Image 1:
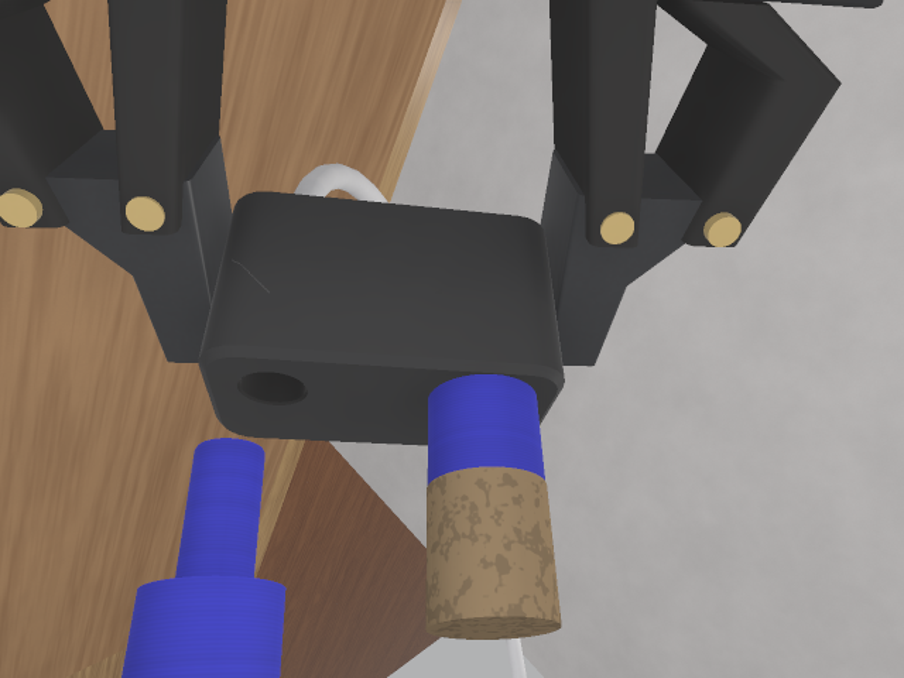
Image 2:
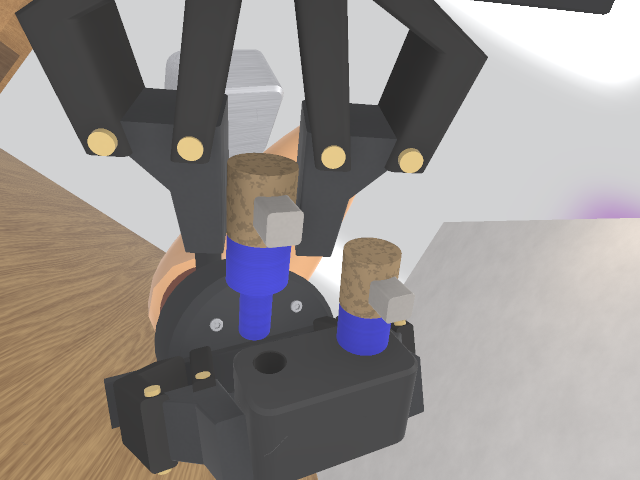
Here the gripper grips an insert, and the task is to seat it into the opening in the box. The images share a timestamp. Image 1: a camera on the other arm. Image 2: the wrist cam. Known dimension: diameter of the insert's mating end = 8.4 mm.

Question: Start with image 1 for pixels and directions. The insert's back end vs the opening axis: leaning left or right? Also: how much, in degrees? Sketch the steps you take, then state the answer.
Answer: Tip at (230, 450)
20 mm back along its center line: (209, 623)
If it were straight, that would be at (198, 622)
The difference has a component of 10.9 px right
At about 9.72 px/mm, that's 10.9 / 9.72 = 1.1 mm
Its back end leans asin(1.1 / 20) = 3° that way, so its tip points left
So: Right, 3 degrees
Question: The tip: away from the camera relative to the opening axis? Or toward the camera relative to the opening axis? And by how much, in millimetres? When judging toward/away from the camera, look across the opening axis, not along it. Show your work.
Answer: Image 1: tip at (230, 450), opening at (272, 389)
Image 2: tip at (254, 330), opening at (269, 361)
Let g be the gap along the axis, d the offset away from image 1's camera, and s the offset to the right in image 1
s ≈ -4.0 mm
In image 1 it looks 8.2 mm out along the axis: 0.88 g + 0.47 d + 0.01 s = 8.2
In image 2 it looks 8.3 mm out along the axis: 0.75 g - 0.66 d + 0.1 s = 8.3
Solving: g = 10.2 mm, d = -1.6 mm
So: Toward, 1.6 mm
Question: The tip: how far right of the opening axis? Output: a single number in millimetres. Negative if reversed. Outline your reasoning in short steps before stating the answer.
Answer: Tip at (230, 450), opening at (272, 389)
Gap along the axis ≈ 10.2 mm
Pushed straight in, it lands at (243, 379)
Its miss has a component of 30.4 px left
Scale that way ≈ 7.66 px/mm
Offset = 30.4 / 7.66 = 4.0 mm
So: -4.0
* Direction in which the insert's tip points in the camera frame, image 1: [-0.07, -0.85, 0.52]
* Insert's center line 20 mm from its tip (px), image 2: (257, 266)
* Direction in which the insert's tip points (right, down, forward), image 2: [-0.11, 0.89, 0.45]
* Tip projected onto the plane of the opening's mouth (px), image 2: (254, 359)
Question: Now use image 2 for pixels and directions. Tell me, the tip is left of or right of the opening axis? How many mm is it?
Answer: Left, 4.1 mm
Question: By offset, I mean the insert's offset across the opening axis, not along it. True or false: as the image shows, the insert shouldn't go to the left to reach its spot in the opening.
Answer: True
